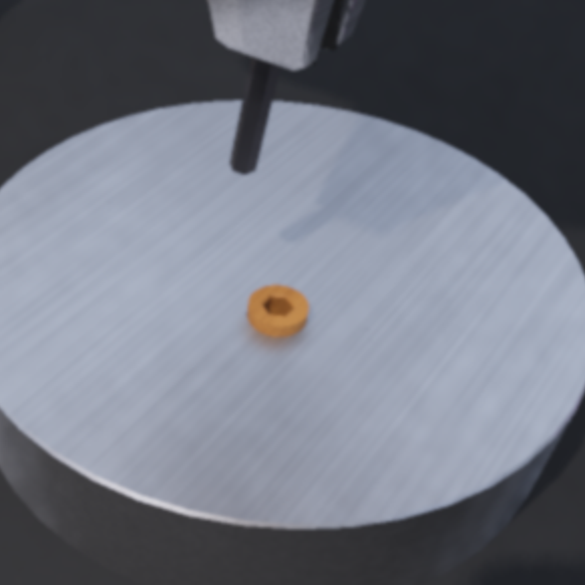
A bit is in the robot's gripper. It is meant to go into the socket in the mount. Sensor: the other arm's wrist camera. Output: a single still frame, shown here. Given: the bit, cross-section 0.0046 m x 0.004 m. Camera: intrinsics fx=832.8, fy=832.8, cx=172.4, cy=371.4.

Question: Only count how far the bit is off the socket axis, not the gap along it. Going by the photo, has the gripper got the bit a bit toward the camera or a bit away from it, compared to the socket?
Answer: A bit away from the camera, 8.1 mm.
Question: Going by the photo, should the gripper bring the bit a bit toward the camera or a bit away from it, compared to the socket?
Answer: A bit toward the camera, 8.1 mm.
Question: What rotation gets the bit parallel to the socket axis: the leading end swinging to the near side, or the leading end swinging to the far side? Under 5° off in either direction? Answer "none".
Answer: none
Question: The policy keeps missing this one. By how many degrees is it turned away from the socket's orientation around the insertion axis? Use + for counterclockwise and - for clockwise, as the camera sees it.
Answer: -12°
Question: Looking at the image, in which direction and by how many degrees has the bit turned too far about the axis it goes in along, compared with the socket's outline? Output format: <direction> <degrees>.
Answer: clockwise 12
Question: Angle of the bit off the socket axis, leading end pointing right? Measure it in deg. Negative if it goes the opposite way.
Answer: -7
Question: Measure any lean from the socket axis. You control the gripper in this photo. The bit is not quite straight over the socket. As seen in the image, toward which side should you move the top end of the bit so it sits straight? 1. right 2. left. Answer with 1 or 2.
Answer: 2
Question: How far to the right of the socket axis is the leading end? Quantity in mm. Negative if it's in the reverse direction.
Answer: -8.5
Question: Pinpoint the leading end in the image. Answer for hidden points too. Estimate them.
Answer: (242,168)
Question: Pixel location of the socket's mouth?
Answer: (278,304)
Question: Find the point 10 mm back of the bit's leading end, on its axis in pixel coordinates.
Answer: (254,114)
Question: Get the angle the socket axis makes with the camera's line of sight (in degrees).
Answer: 48
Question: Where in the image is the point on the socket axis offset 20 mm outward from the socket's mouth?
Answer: (291,210)
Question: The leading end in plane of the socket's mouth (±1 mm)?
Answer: No
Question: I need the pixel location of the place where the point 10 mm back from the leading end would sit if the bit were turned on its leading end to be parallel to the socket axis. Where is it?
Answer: (246,112)
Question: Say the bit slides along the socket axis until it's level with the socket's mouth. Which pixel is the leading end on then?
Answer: (234,270)
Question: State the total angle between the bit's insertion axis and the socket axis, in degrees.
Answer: 7
